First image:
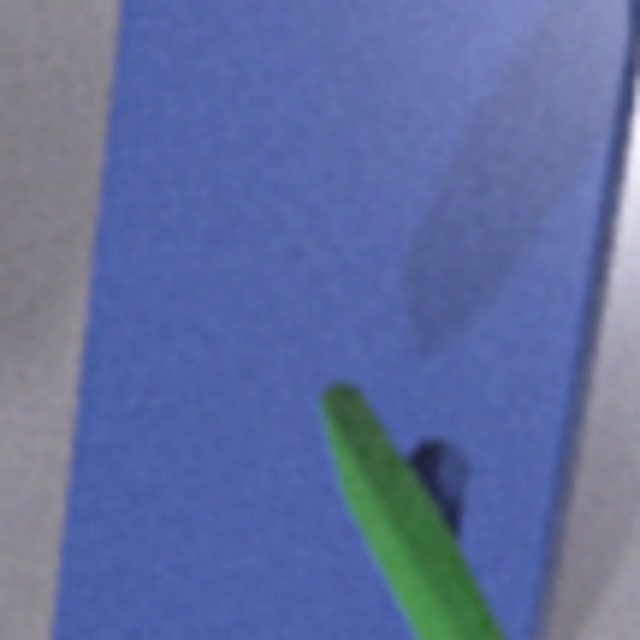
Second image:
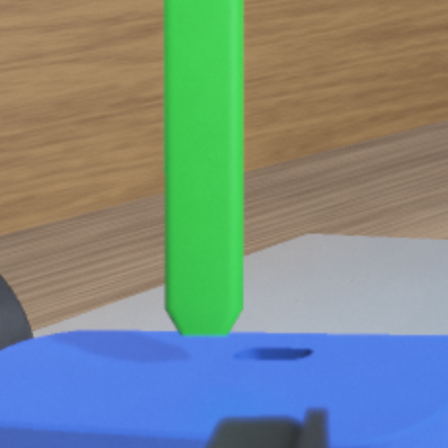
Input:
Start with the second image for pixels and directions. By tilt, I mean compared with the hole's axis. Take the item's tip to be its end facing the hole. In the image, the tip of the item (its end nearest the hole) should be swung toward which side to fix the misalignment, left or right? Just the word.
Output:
right
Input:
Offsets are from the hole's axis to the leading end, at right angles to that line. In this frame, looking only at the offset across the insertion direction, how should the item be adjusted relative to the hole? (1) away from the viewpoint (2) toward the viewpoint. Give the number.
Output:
1
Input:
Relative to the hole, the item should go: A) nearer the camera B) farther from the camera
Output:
B
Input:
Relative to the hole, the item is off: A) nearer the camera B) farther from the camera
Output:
A
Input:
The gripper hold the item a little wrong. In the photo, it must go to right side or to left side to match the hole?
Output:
Right side
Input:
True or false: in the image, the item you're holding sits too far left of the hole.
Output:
True
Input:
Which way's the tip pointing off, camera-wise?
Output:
Toward the camera.
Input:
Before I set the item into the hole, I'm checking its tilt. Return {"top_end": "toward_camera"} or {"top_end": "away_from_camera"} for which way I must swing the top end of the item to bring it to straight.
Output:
{"top_end": "toward_camera"}
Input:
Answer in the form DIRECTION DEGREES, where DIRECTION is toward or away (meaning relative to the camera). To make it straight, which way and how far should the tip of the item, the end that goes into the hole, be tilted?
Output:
away 13.0
